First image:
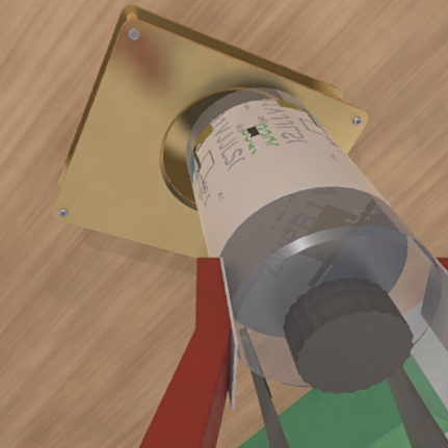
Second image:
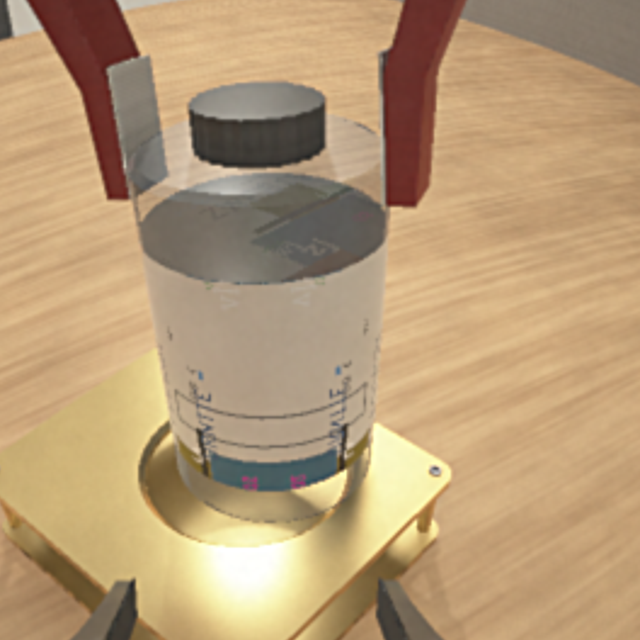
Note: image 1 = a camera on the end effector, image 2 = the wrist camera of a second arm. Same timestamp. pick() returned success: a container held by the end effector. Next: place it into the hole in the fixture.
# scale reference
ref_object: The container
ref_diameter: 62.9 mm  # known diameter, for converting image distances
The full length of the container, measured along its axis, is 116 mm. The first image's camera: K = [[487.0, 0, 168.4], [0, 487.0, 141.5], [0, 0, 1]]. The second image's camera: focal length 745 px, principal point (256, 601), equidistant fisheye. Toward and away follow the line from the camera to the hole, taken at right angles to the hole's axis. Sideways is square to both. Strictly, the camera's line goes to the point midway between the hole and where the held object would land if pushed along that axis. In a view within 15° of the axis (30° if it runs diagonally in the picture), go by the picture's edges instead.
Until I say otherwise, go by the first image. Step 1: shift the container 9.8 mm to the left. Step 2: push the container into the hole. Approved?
Yes. It's already straight, so go ahead.
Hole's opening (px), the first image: (231, 155)
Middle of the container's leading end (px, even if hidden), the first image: (251, 148)
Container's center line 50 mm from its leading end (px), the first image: (282, 209)
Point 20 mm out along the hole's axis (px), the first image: (241, 177)
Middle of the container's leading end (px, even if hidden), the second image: (274, 452)
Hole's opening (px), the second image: (245, 462)
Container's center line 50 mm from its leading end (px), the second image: (268, 325)
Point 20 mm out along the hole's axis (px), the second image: (241, 417)
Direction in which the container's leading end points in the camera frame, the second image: [0.05, 0.56, 0.82]
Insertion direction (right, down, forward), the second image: [0.04, 0.56, 0.83]
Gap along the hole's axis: 2.5 mm
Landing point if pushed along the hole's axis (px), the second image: (274, 458)
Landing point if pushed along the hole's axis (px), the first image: (249, 146)
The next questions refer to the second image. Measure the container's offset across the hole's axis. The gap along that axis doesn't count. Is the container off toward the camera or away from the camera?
away from the camera
